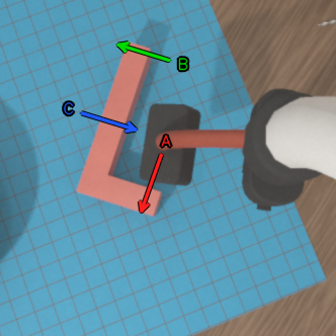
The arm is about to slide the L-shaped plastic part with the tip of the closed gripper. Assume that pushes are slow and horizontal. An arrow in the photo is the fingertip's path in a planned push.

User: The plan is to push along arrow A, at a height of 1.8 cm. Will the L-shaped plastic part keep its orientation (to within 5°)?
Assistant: No
